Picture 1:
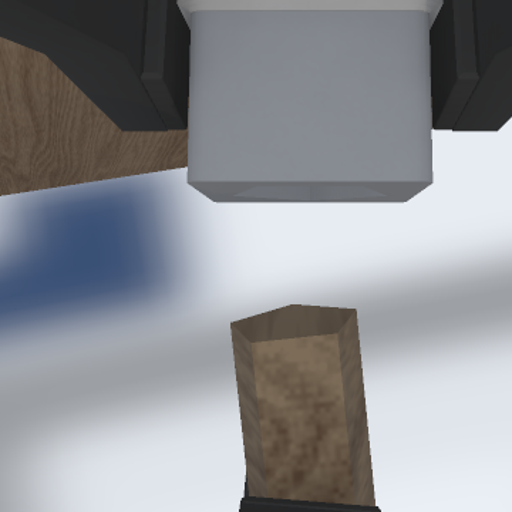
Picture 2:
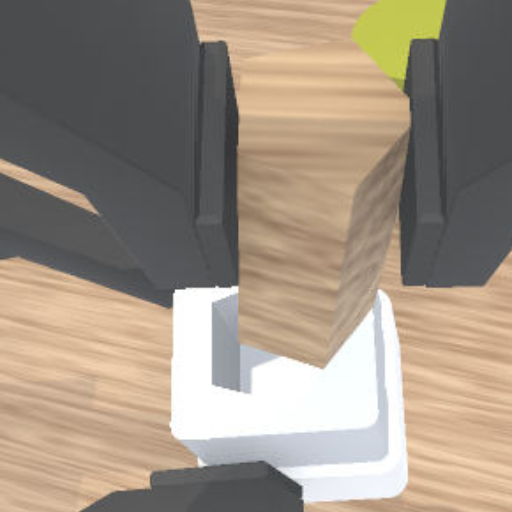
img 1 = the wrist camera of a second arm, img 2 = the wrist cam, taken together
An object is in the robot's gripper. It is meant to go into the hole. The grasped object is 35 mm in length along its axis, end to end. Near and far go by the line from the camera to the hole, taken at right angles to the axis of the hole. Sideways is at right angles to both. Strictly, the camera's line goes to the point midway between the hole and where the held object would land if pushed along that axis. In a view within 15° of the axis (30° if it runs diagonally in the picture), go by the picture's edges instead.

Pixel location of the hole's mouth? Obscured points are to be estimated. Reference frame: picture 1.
[310, 193]
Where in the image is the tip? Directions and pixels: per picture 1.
[293, 321]
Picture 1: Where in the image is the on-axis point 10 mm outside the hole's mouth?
[310, 277]
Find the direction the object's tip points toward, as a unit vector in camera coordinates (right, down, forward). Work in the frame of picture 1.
[-0.10, -0.99, -0.07]
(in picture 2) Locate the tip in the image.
[300, 305]
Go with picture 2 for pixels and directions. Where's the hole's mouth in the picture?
[271, 338]
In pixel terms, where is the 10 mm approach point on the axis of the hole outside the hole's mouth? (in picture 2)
[256, 310]
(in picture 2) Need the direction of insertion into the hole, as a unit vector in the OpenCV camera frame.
[0.16, 0.37, 0.91]
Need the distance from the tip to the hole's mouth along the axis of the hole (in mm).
15.6 mm
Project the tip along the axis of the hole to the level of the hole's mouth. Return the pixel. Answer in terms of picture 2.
[319, 349]
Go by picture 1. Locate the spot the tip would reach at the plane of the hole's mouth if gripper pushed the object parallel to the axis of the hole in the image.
[293, 198]
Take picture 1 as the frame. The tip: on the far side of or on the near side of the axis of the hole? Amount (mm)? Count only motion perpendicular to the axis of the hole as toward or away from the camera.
far side, 6.3 mm
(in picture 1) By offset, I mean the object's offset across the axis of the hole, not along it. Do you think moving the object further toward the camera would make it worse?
No
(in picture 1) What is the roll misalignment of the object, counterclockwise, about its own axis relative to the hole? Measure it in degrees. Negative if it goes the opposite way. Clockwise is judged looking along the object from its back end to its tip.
-1
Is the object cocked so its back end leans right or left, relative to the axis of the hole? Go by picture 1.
right
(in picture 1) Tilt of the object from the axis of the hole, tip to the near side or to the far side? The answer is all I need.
near side
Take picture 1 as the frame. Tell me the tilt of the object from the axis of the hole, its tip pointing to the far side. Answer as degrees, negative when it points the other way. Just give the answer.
-12
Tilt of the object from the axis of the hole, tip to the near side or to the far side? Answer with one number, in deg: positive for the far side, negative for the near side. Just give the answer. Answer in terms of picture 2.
-1
